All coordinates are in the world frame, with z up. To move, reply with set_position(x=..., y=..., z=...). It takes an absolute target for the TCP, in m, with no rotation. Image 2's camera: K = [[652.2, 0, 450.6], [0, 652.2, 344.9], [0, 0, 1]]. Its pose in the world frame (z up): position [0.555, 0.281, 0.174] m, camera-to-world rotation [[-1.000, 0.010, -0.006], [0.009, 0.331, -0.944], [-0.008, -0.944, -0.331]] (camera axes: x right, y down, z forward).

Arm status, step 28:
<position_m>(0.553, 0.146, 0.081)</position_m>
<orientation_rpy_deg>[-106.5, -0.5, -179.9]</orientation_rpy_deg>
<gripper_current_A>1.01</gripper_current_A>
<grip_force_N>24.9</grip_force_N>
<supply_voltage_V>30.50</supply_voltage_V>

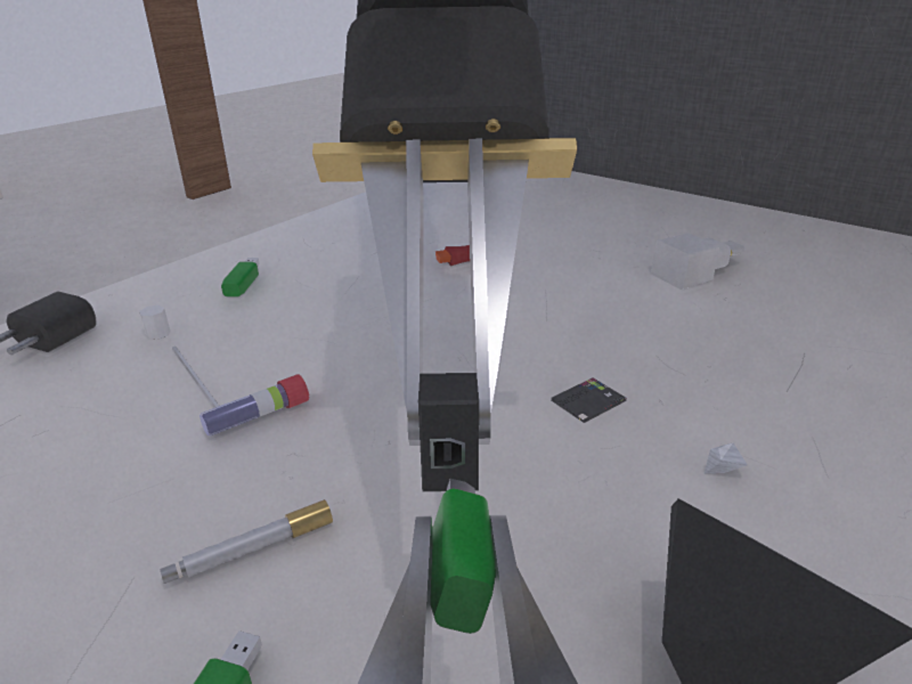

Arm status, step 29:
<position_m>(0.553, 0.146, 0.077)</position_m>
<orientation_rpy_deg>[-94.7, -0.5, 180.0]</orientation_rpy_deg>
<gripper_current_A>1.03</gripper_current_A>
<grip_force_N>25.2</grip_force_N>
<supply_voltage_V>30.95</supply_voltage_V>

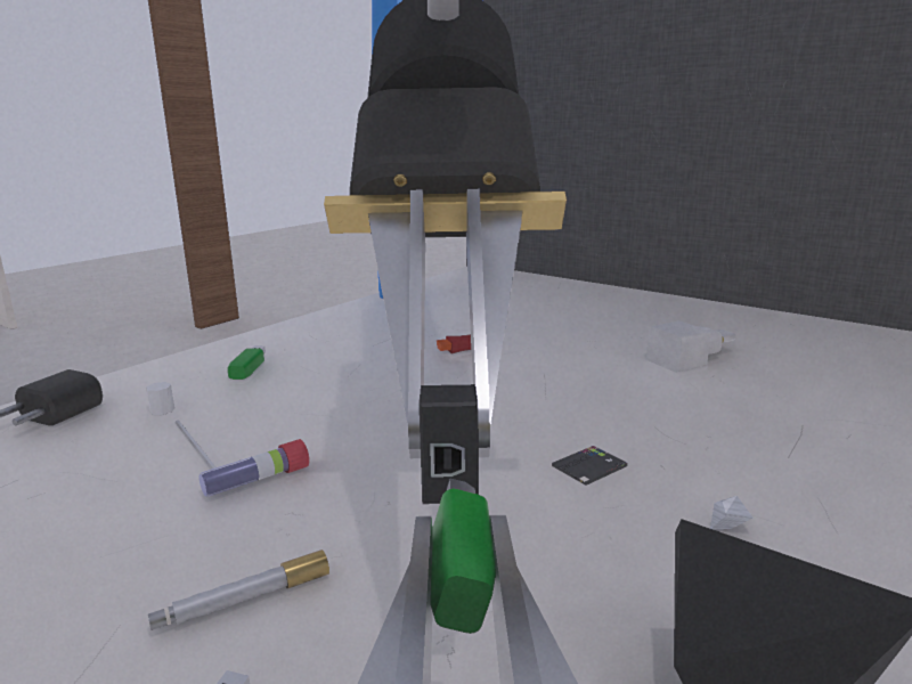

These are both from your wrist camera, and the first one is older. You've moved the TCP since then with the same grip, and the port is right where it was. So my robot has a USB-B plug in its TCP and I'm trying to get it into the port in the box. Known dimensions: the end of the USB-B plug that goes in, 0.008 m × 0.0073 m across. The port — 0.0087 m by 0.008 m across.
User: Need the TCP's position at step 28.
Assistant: (0.553, 0.146, 0.081)

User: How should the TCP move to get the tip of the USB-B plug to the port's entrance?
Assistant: set_position(x=0.556, y=0.133, z=0.080)
